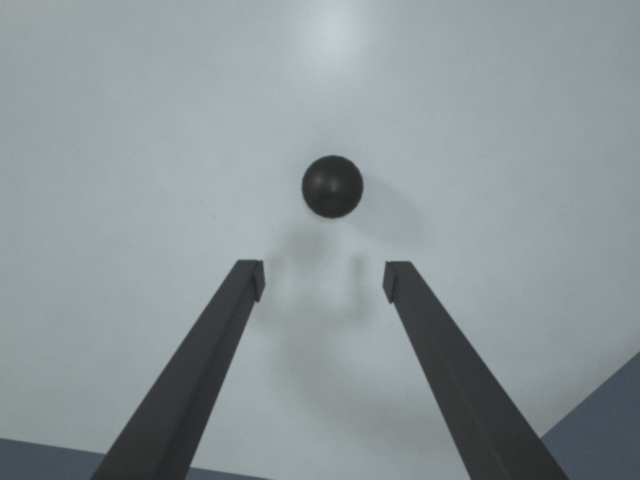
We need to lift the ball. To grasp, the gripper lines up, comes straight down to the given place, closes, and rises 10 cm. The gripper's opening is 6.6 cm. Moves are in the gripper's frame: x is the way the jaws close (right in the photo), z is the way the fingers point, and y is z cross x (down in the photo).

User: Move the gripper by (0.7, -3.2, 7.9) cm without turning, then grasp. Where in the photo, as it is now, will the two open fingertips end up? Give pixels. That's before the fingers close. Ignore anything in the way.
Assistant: (291, 187) and (373, 188)

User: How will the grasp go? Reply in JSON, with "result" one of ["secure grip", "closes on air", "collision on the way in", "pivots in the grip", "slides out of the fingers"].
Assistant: {"result": "secure grip"}

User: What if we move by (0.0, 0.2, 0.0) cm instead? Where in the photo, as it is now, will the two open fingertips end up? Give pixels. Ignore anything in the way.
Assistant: (264, 276) and (382, 277)

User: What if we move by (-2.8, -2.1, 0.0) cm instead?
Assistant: (206, 237) and (334, 238)
